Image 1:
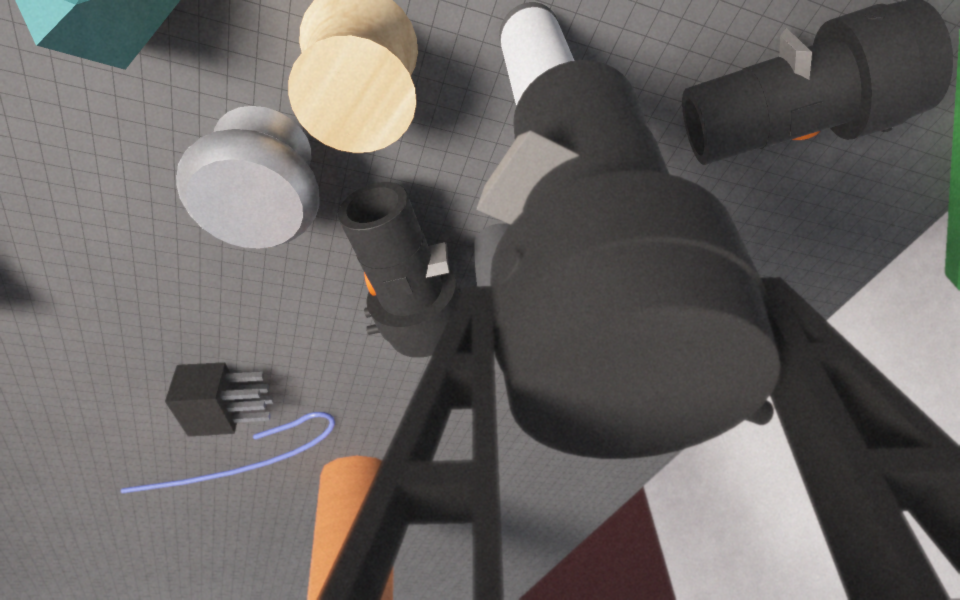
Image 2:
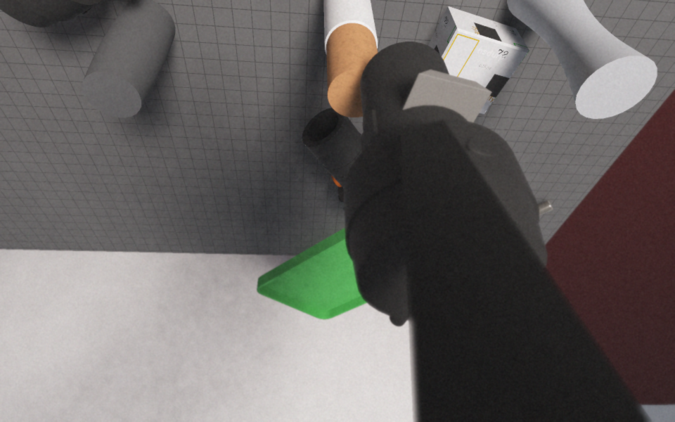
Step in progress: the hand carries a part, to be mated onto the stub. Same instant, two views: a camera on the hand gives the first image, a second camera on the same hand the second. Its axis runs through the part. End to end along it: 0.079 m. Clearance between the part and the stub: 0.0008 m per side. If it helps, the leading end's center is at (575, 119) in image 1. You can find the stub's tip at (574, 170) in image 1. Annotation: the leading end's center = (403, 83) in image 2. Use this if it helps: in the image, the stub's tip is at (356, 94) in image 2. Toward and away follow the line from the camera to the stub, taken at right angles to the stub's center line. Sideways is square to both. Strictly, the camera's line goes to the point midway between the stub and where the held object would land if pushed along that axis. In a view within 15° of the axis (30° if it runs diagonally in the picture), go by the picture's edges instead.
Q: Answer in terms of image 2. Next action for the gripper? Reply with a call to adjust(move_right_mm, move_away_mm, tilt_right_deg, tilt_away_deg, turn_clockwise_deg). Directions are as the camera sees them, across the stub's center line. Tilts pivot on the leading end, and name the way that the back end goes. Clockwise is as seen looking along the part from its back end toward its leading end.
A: adjust(-17.0, 3.1, 0, 4, 0)
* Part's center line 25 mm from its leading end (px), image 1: (589, 181)
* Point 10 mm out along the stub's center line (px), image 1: (582, 192)
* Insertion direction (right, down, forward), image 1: [-0.08, -0.73, 0.68]
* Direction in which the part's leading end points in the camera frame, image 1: [-0.01, -0.73, 0.68]
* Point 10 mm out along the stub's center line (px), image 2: (357, 112)
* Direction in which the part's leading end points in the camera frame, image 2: [-0.01, -0.73, 0.68]
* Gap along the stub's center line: 3.5 mm
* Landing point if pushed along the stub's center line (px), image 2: (402, 77)
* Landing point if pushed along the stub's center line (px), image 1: (572, 112)
